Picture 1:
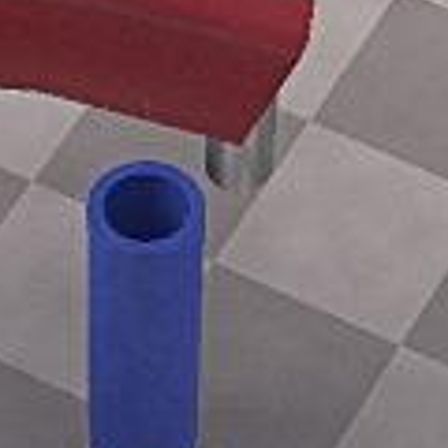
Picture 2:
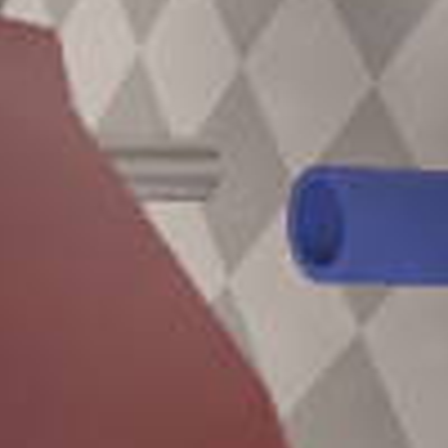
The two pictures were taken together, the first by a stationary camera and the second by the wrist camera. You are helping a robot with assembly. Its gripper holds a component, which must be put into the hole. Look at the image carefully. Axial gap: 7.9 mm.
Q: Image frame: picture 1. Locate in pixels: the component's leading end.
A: [238, 165]
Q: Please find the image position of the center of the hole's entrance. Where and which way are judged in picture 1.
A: [146, 207]
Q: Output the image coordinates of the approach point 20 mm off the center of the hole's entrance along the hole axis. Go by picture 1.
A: [148, 61]
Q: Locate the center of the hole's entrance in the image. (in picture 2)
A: [319, 223]
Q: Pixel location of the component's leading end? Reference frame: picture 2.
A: [204, 169]
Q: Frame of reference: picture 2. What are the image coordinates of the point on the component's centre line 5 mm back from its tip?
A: [157, 167]
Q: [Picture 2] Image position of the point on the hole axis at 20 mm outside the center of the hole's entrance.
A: [123, 217]
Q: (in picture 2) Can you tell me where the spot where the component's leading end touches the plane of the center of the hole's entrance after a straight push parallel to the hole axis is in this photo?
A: [276, 172]
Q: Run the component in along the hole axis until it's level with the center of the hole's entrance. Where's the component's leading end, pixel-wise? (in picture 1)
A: [235, 220]
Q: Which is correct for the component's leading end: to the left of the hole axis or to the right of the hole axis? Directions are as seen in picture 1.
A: right
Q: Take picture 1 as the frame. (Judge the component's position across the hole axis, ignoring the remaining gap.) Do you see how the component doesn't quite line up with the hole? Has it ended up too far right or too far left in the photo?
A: It's ended up too far right.
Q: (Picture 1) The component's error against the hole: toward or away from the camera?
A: Toward
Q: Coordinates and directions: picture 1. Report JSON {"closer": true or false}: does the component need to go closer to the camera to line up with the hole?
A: {"closer": false}
